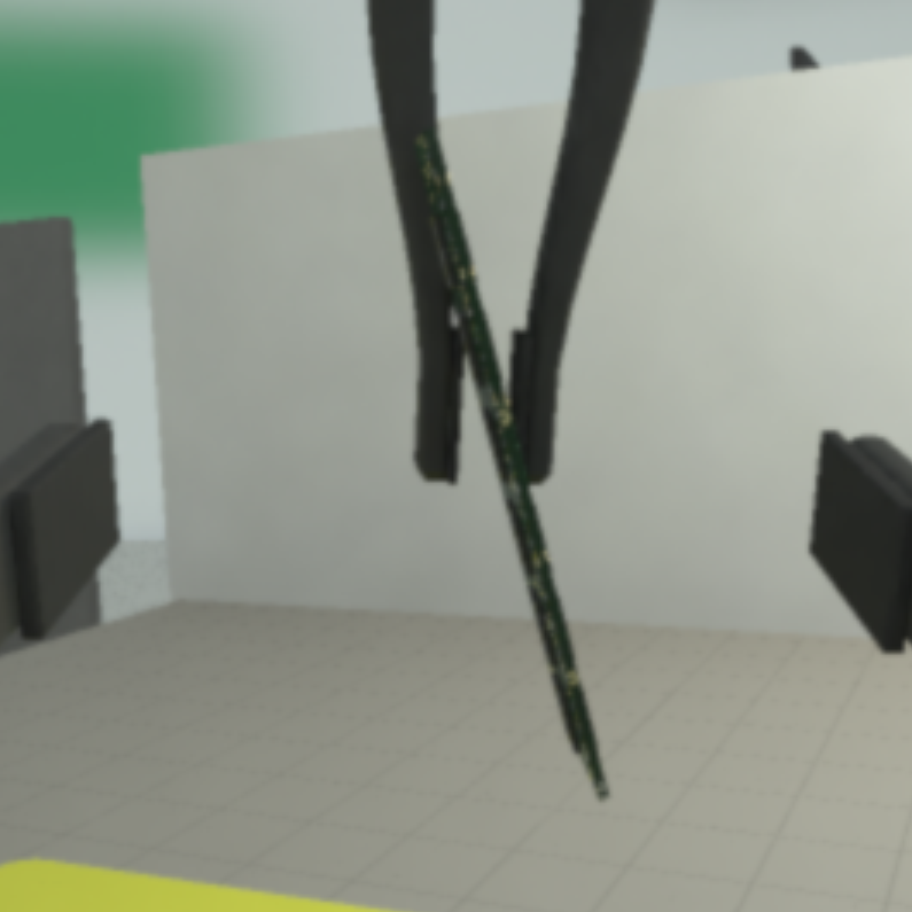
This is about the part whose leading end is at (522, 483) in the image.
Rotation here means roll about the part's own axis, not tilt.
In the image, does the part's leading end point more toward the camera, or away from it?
toward
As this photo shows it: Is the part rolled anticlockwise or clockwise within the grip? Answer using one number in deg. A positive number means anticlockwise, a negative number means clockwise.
18
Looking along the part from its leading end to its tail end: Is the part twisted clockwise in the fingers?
no
